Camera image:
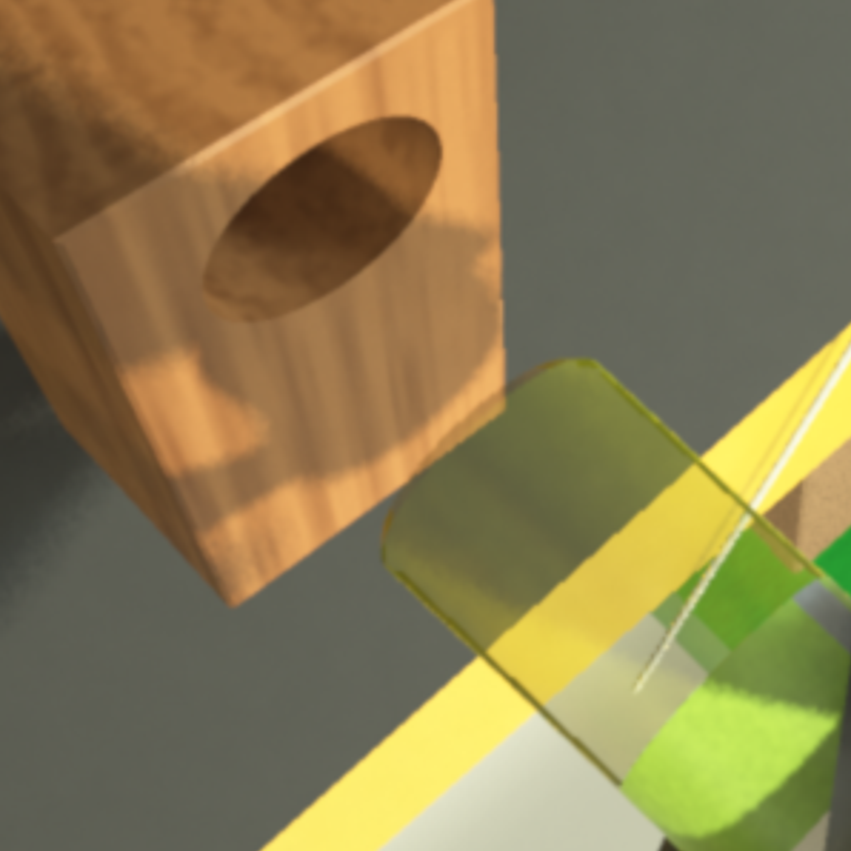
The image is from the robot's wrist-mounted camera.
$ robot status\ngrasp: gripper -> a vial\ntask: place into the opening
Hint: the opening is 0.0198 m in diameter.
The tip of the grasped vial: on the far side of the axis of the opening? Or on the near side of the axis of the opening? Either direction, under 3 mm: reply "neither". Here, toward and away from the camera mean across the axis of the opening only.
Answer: Near side
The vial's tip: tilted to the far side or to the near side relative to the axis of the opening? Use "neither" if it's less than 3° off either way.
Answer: neither
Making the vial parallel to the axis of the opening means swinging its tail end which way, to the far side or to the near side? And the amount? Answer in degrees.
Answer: Near side, 1°
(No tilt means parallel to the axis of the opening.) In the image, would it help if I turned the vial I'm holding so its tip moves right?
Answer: Yes
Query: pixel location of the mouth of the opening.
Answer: (327, 221)
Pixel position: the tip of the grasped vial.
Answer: (484, 455)
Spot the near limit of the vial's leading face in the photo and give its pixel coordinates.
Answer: (454, 426)
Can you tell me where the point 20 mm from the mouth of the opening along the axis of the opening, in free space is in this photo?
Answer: (519, 423)
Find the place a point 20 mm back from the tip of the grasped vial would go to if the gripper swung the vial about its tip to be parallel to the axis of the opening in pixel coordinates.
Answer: (690, 673)
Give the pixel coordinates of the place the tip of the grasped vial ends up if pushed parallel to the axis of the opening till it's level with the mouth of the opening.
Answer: (270, 228)
